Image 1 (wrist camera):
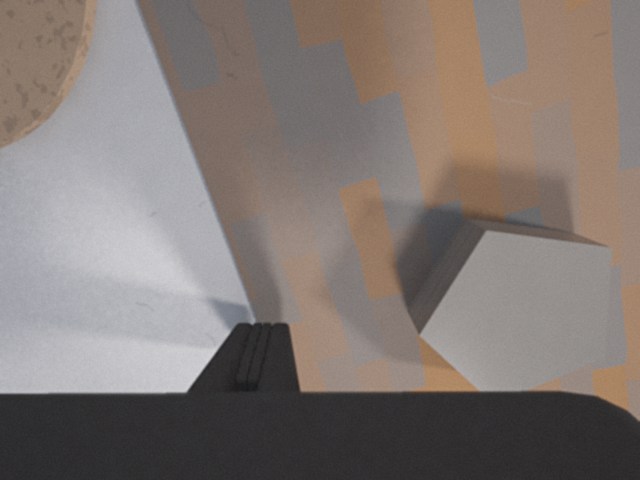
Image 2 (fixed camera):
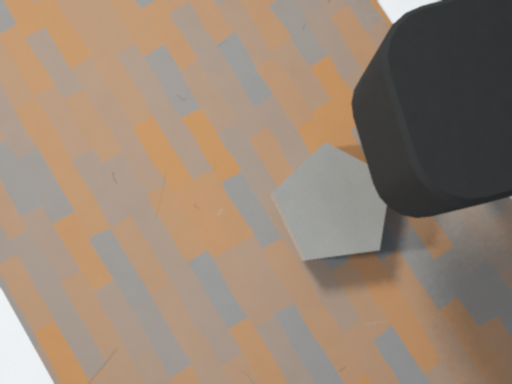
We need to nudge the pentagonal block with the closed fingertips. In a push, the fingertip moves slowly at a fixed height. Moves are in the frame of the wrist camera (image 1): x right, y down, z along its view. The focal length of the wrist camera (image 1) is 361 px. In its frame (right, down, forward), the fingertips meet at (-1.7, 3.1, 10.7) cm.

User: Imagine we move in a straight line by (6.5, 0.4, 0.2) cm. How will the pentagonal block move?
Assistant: It slides, and turns counterclockwise by about 20° (seen from above).

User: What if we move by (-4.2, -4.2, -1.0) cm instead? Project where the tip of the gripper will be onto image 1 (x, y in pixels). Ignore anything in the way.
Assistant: (103, 198)
